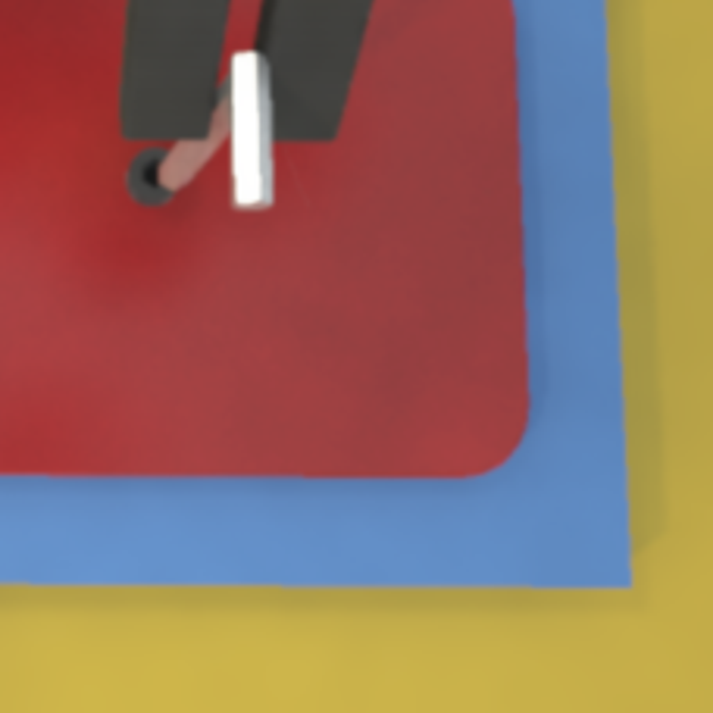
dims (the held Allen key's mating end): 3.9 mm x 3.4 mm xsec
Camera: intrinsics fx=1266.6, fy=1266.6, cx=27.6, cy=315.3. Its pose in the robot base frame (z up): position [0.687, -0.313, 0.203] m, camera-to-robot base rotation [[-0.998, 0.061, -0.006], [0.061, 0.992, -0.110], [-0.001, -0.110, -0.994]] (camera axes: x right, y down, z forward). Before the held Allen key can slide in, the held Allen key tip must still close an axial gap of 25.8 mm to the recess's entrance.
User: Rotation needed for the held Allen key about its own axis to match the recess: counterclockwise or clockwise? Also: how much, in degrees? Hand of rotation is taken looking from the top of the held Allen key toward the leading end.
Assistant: Unclear from this view: probably between 17° clockwise and 12° counterclockwise. A closer look or another angle would help.
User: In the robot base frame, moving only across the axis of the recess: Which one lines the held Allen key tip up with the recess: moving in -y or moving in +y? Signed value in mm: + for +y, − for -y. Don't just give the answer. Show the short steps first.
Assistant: Move right ≈ 0.5 mm, along [-1.00, 0.06, 0.00]
Move down in the image ≈ -6.2 mm, along [0.06, 1.00, 0.00]
y: 0.5 × 0.06 + -6.2 × 1.0 = -6.2 mm
So: -6.2
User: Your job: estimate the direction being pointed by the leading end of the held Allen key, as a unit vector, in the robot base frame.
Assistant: [0.10, 0.04, -0.99]
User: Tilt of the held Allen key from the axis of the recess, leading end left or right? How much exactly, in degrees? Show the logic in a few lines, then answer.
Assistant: Leading end at (172, 176)
30 mm back along its center line: (233, 98)
If it were straight, that would be at (206, 111)
The difference has a component of 28.2 px right
At about 9.84 px/mm, that's 28.2 / 9.84 = 2.9 mm
Its top leans asin(2.9 / 30) = 6° that way, so its leading end points left
So: left, 6°
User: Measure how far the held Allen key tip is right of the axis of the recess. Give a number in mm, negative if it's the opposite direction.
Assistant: -0.5
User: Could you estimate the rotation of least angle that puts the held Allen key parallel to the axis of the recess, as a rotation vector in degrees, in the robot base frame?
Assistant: [-2, 6, 0]
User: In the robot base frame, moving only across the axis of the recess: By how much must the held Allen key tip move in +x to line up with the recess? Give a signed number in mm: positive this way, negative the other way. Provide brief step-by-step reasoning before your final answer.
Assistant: Move right ≈ 0.5 mm, along [-1.00, 0.06, 0.00]
Move down in the image ≈ -6.2 mm, along [0.06, 1.00, 0.00]
x: 0.5 × -1.0 + -6.2 × 0.06 = -0.9 mm
So: -0.9
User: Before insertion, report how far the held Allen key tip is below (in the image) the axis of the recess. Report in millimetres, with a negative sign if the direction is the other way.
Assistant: 6.2
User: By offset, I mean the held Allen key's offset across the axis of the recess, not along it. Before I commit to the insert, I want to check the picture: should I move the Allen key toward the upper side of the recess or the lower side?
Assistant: Move it toward the upper side in the picture.
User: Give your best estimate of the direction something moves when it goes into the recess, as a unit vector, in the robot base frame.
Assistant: [0.00, 0.00, -1.00]
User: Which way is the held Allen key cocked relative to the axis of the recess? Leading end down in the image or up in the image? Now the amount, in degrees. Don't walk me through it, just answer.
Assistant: down, 3°
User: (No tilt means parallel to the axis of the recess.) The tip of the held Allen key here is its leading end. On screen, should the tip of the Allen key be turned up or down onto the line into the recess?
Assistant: up
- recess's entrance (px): (155, 173)
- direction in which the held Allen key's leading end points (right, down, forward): [-0.09, 0.15, 0.98]
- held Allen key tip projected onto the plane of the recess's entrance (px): (152, 215)
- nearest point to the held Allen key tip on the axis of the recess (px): (175, 127)
